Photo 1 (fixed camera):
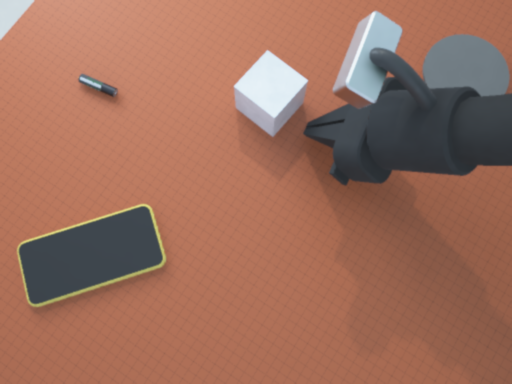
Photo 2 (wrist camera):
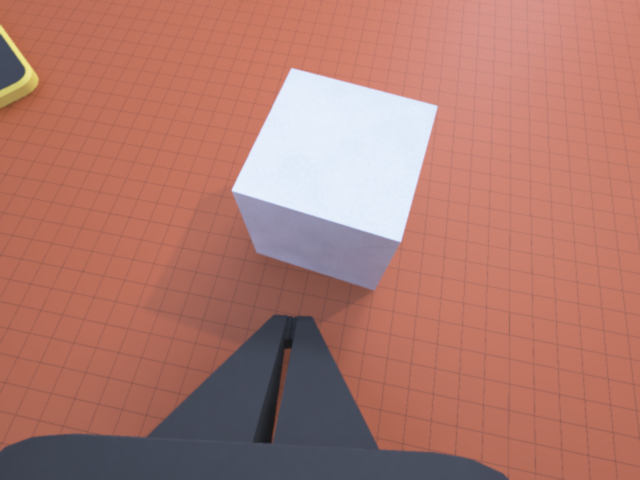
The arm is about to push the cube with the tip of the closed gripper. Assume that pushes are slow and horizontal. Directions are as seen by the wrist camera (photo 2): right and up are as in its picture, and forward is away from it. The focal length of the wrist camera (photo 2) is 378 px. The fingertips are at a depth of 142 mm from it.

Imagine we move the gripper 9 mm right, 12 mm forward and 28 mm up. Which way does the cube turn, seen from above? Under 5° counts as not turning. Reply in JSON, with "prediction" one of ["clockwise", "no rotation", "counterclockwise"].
{"prediction": "no rotation"}

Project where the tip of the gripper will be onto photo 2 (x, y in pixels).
[318, 244]
